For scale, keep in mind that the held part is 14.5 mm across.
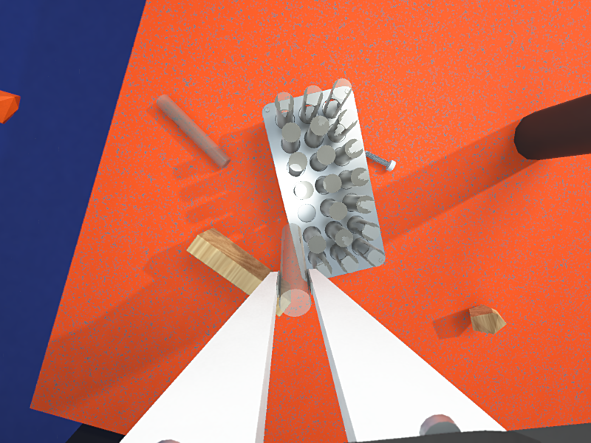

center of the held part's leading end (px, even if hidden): (291, 231)
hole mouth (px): (306, 213)
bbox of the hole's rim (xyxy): [297, 204, 315, 221]
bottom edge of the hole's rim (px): (306, 222)
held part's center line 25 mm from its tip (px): (292, 245)
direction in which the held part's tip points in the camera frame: [-0.04, -0.35, 0.94]
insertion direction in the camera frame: [-0.04, -0.13, 0.99]

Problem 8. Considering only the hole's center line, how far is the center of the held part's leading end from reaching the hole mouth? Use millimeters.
Can't tell exactly from nearly end-on: probably 36 to 63 mm. A look from the side would settle it.
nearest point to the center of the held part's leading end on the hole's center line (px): (312, 219)
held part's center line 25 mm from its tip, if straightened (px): (292, 237)
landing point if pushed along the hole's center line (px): (290, 223)

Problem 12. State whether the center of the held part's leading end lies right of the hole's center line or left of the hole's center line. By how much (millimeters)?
15 mm left

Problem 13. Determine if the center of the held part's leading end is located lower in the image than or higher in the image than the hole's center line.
lower

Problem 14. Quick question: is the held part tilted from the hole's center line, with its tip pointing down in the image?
no

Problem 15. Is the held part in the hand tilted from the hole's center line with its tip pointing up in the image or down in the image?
up
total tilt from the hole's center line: 13°
